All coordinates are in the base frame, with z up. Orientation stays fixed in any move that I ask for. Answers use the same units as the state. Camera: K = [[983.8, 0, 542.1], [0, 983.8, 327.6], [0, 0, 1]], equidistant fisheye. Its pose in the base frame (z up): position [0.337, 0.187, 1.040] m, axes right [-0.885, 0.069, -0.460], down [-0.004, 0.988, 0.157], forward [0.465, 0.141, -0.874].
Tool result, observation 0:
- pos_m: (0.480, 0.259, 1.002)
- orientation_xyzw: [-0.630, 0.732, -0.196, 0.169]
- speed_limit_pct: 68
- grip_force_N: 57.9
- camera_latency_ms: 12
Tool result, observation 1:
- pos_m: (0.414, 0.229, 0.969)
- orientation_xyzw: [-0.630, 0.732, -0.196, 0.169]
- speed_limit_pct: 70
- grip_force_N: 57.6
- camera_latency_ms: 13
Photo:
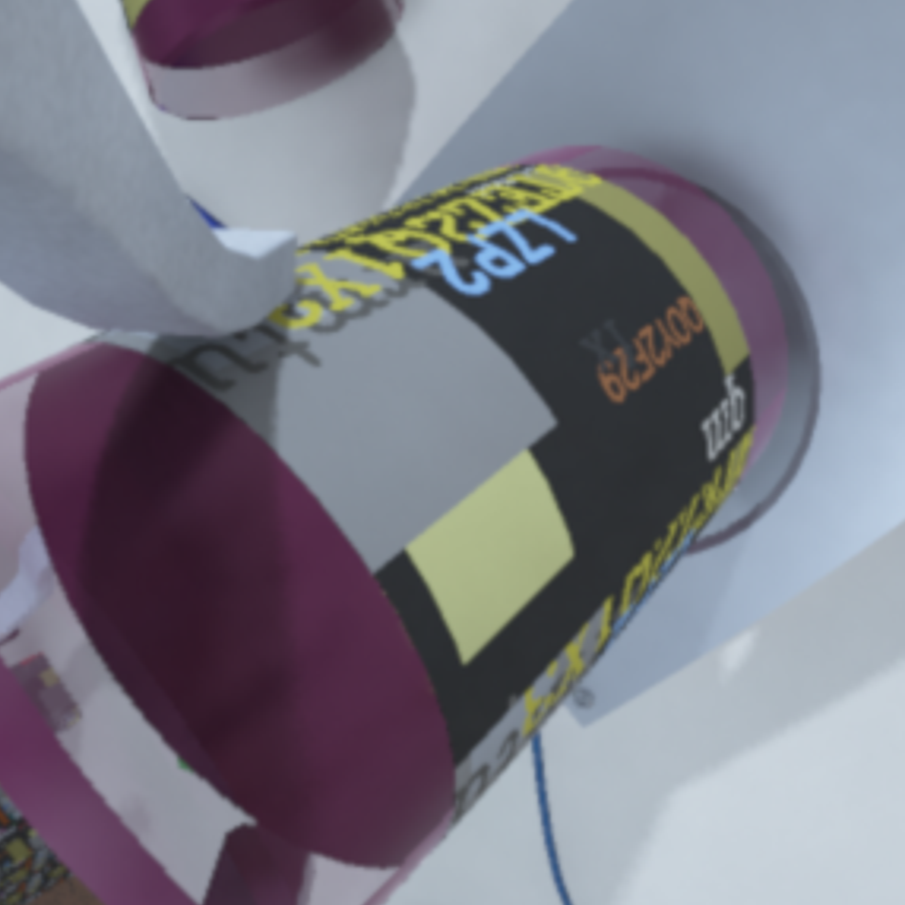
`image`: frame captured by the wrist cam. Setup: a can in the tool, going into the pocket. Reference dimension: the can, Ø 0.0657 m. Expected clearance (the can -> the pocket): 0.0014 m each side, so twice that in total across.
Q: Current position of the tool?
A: (0.414, 0.229, 0.969)

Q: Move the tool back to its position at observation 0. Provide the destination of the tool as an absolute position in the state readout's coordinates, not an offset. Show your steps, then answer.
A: Now at (0.414, 0.229, 0.969)
Move by (0.066, 0.030, 0.033)
x: 0.414 + 0.066 = 0.480
y: 0.229 + 0.030 = 0.259
z: 0.969 + 0.033 = 1.002
Final answer: (0.480, 0.259, 1.002)

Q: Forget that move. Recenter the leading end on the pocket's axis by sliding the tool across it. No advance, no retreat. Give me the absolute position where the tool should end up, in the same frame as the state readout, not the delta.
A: (0.416, 0.237, 0.969)
